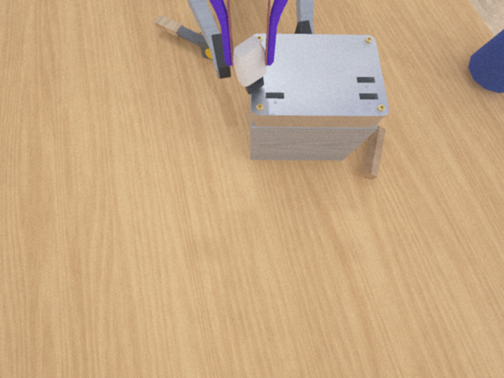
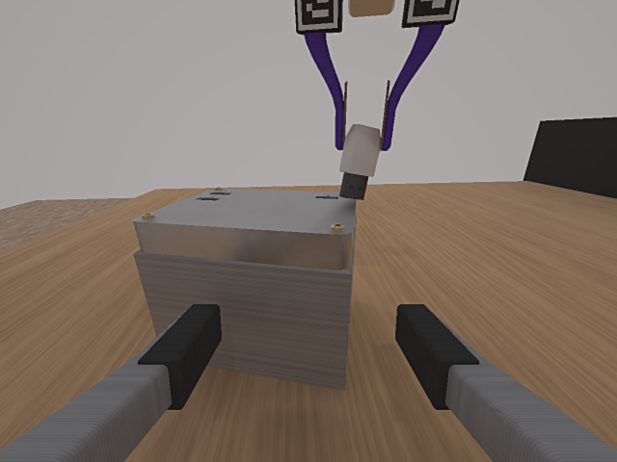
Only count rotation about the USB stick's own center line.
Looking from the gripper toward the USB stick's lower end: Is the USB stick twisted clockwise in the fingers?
no
